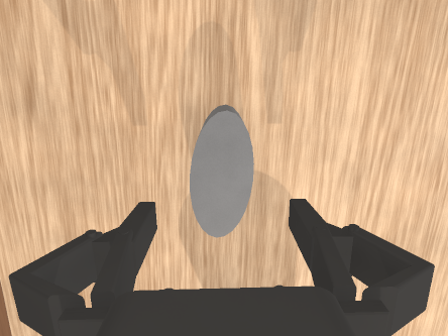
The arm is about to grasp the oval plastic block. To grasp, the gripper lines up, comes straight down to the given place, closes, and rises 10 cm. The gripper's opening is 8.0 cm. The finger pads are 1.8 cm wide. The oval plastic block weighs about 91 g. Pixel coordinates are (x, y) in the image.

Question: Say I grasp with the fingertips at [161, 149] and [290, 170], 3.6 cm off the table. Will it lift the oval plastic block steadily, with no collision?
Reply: Yes.
